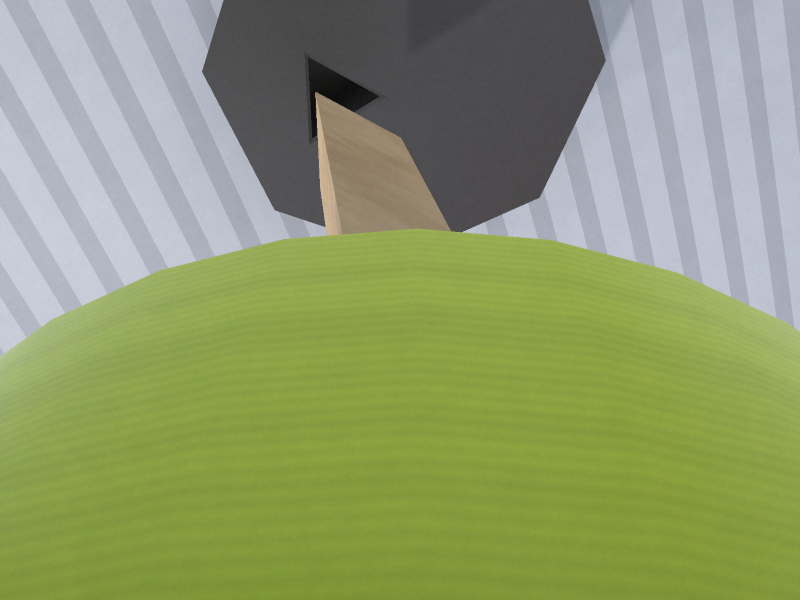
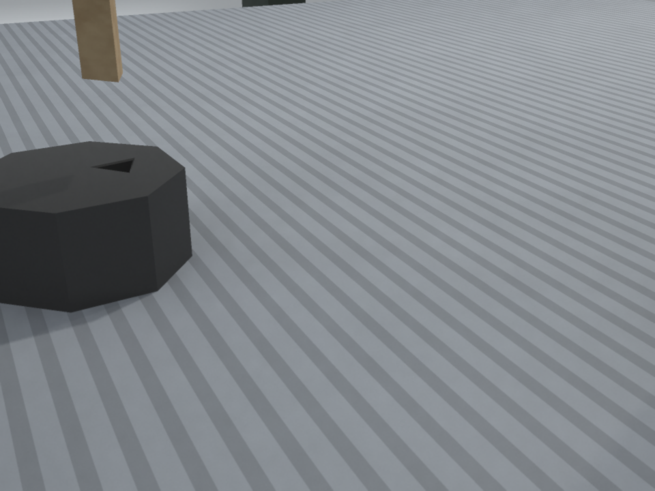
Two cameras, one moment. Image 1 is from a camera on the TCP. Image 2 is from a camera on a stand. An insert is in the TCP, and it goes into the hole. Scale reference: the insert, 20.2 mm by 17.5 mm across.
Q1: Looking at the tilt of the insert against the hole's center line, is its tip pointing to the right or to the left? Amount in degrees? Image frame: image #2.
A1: 0°

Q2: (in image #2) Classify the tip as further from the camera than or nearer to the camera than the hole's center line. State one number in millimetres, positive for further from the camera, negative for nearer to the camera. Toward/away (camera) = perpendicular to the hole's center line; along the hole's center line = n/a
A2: 0.0
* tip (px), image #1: (345, 139)
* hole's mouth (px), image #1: (333, 98)
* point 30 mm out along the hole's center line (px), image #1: (341, 125)
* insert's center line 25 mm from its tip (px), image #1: (355, 173)
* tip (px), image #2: (107, 77)
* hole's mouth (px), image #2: (118, 165)
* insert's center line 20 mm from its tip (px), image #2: (102, 34)
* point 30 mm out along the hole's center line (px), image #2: (111, 105)
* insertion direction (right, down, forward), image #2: [0.00, 0.91, 0.41]
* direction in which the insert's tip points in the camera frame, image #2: [0.00, 0.91, 0.42]
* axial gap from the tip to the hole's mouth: 42.8 mm
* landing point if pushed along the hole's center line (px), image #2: (118, 165)
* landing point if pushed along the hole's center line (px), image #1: (333, 98)
